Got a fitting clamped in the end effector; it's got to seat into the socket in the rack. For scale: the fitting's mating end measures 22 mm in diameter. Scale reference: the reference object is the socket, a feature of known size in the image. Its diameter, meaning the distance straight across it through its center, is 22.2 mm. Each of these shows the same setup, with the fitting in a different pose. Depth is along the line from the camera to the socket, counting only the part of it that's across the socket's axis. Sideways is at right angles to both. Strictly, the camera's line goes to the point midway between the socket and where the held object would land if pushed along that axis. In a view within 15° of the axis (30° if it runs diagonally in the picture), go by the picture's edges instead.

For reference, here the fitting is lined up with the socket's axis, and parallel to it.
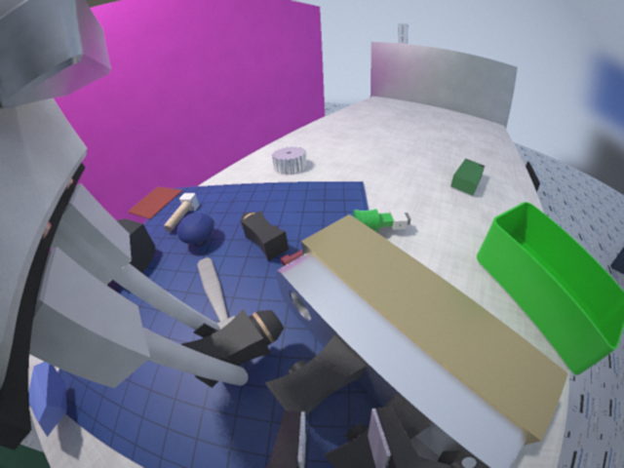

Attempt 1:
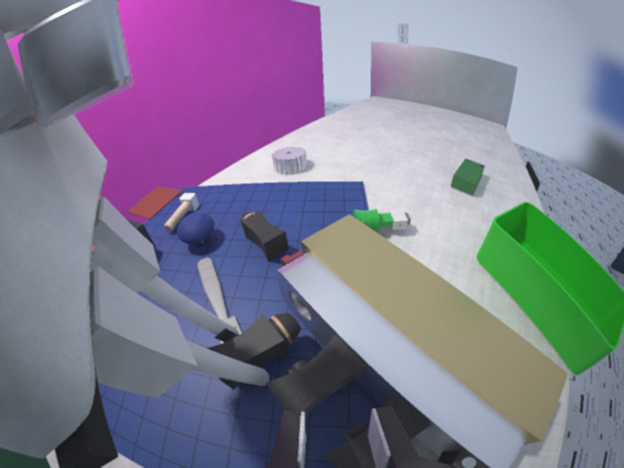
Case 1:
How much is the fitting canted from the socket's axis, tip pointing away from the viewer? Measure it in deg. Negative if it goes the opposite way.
1
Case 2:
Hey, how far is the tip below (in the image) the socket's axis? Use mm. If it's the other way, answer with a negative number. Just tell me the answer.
7.3
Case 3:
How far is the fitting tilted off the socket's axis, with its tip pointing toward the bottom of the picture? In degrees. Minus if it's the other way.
-1
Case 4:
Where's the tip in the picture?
[294, 321]
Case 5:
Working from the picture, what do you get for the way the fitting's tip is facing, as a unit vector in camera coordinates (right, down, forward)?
[0.77, -0.44, 0.46]

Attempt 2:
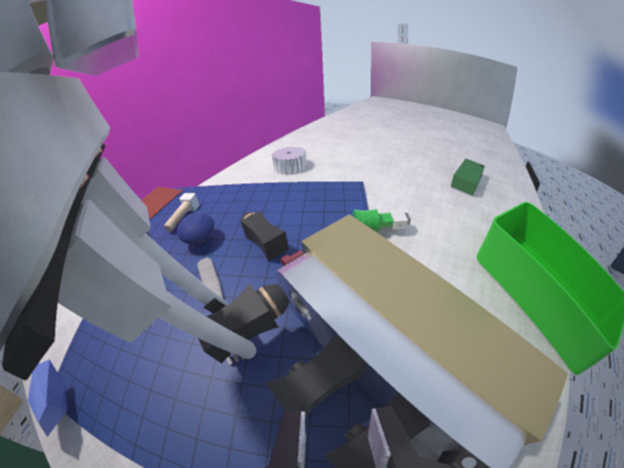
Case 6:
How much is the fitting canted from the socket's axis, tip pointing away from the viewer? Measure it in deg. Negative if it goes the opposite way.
-5
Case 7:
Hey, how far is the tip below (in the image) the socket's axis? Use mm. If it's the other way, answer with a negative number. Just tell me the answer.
-12.3
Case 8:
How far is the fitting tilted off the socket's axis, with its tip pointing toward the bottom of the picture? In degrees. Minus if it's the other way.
-2
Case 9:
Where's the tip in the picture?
[283, 293]
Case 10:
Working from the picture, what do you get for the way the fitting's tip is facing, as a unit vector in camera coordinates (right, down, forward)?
[0.79, -0.49, 0.37]

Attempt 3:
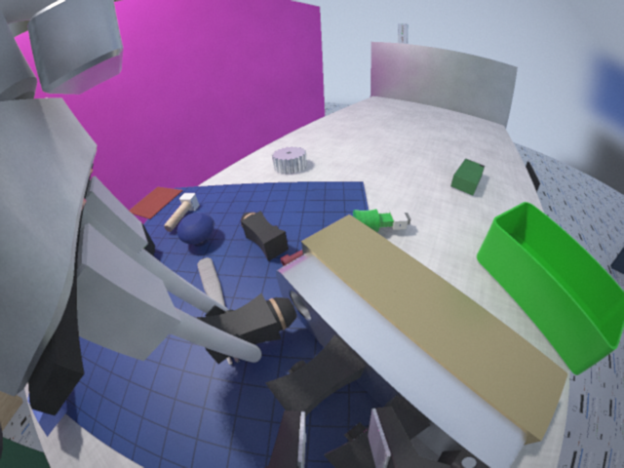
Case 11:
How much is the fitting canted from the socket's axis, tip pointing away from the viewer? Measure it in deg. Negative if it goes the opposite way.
-2
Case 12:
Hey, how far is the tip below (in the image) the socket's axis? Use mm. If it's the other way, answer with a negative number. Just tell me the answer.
-1.2
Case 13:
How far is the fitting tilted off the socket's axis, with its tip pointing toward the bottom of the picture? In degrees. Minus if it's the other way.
9
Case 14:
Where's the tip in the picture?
[292, 307]
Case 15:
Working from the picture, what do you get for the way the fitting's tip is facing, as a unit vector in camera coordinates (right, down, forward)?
[0.87, -0.31, 0.38]
